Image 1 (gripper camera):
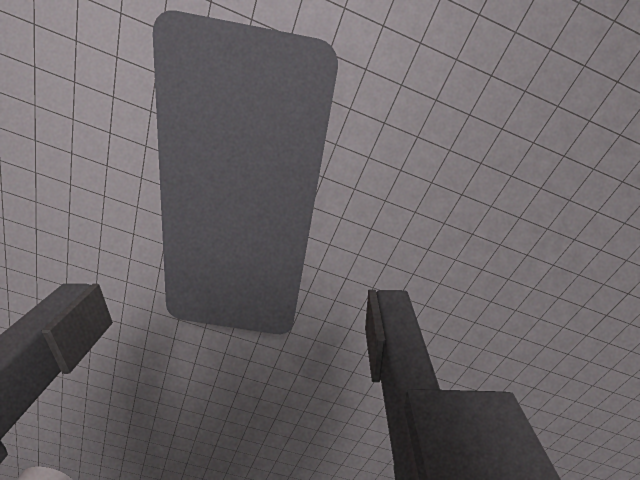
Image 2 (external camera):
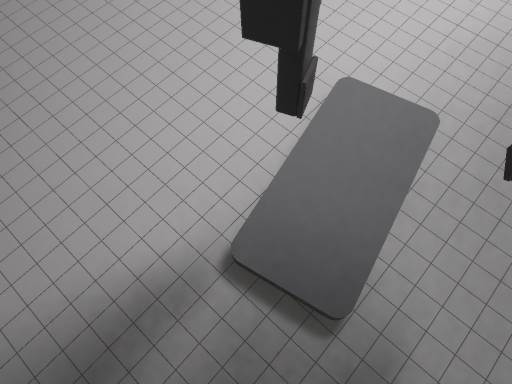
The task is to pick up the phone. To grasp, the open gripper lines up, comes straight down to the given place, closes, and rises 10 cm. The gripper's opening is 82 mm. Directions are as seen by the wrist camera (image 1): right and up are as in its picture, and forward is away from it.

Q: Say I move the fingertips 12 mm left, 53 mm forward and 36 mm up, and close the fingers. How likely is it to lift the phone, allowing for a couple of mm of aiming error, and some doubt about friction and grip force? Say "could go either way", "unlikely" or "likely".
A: could go either way
